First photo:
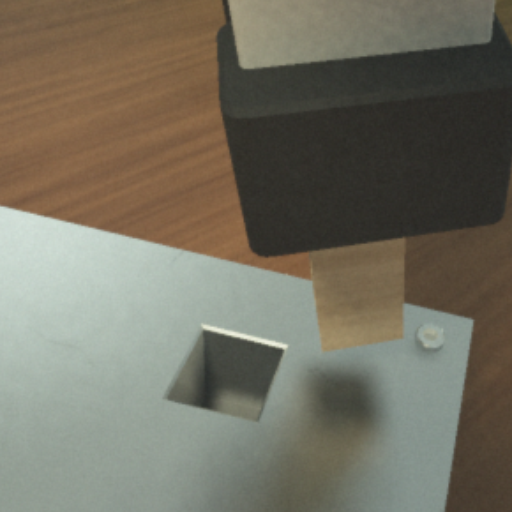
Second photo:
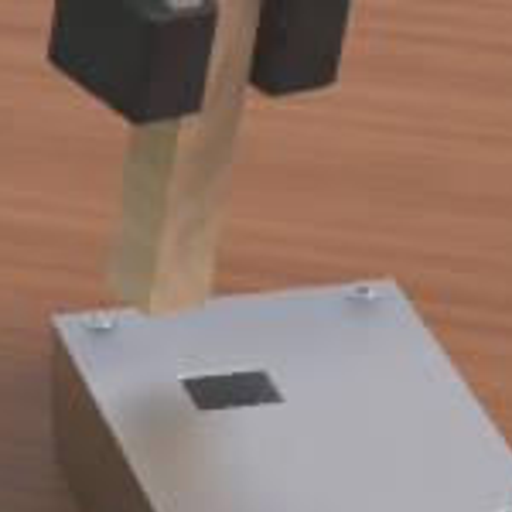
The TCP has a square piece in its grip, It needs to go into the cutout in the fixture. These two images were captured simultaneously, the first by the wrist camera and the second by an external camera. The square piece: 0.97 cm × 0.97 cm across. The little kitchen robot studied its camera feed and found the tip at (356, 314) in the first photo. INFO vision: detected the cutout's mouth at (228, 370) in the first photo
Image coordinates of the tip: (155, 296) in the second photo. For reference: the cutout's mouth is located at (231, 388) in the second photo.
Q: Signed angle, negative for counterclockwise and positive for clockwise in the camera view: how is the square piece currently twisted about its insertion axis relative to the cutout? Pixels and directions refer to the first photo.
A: -22.7°
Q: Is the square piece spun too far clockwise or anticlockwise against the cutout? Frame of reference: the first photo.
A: anticlockwise
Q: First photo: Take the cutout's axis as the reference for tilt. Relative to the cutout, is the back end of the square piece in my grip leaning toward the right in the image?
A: No
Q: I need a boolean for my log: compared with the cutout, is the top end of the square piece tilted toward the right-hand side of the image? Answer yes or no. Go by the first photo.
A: no
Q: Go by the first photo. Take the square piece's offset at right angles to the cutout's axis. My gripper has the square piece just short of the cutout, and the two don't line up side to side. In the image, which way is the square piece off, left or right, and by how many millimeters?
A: Right, 15 mm
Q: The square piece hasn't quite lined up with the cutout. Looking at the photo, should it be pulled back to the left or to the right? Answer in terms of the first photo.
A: It should be pulled back to the left.
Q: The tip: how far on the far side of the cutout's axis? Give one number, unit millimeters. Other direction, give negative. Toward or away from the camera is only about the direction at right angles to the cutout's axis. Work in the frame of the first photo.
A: 3
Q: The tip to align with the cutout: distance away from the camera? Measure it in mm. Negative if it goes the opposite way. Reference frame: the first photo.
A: -3
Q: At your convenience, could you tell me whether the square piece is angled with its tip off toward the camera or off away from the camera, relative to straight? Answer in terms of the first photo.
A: Away
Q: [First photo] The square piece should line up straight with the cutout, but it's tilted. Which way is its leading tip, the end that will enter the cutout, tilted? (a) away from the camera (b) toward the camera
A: a
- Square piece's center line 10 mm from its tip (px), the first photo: (353, 263)
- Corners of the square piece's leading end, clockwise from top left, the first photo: (317, 291), (385, 281), (398, 338), (326, 350)
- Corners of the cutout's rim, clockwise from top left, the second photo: (180, 376), (263, 366), (284, 400), (199, 410)
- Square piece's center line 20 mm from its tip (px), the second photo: (178, 160)
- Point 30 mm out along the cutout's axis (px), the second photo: (233, 173)
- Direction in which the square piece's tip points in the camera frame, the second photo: [-0.05, 0.81, 0.58]
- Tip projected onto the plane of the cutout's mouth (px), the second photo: (155, 351)
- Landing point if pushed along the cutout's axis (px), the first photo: (350, 354)
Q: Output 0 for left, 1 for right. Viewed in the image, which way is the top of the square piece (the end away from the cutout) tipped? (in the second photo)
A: 1
